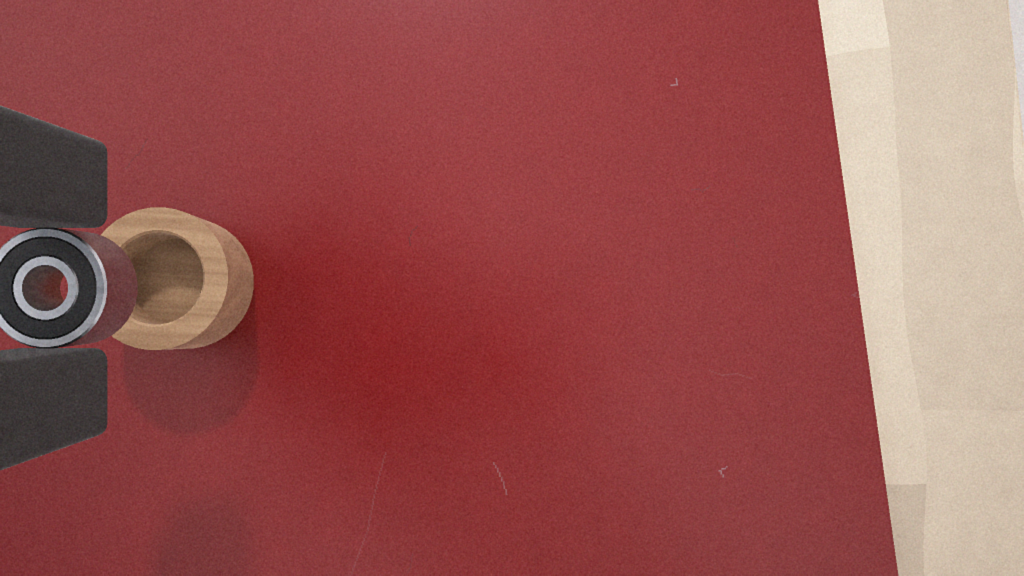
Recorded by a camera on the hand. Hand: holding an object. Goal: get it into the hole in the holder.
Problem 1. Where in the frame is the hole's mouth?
(156, 278)

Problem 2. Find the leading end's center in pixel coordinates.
(81, 288)

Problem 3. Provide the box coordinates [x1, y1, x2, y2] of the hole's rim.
[109, 232, 202, 324]

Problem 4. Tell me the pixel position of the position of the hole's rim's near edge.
(201, 284)

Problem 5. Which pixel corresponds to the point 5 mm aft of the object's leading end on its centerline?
(62, 288)

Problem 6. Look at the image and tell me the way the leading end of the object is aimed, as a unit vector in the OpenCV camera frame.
[0.00, 0.00, 1.00]

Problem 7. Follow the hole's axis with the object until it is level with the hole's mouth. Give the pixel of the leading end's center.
(160, 296)

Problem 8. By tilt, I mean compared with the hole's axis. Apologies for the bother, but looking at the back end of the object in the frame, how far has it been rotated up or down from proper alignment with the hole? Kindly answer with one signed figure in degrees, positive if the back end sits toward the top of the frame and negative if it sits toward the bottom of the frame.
-4°

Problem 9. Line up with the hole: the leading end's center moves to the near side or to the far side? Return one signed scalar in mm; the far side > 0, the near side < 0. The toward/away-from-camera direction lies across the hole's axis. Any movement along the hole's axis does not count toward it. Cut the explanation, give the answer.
+1.5

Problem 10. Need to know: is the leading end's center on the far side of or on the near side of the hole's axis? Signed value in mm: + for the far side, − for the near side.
-1.5
